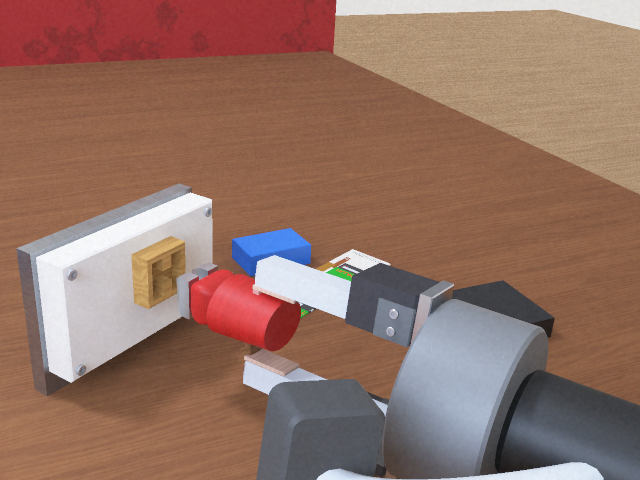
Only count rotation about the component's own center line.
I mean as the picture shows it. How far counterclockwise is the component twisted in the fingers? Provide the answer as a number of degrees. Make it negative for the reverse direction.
9.4
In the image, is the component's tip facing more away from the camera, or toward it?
Away
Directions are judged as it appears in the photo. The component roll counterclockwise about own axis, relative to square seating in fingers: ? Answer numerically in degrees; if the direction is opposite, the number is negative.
9.4
